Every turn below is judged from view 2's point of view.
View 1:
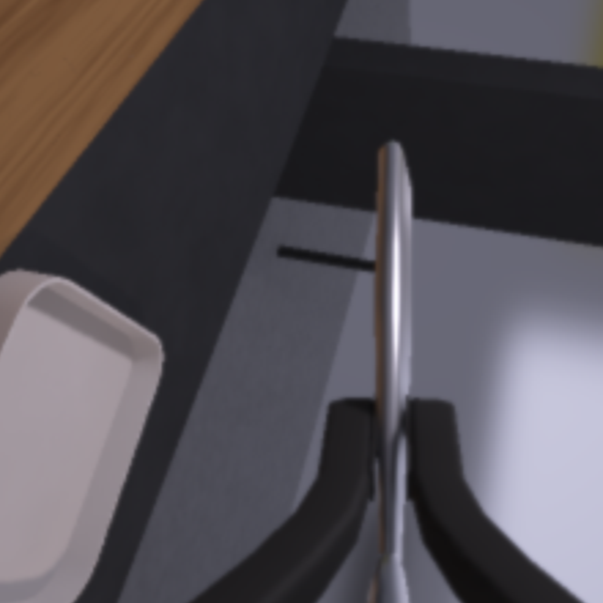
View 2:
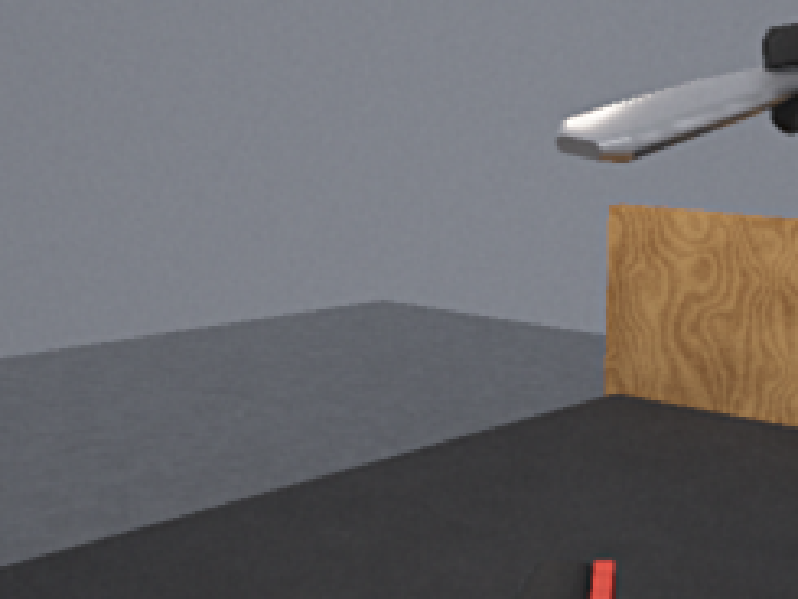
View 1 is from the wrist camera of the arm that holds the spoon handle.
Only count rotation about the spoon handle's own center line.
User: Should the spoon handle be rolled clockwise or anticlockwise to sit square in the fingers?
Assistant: Anticlockwise
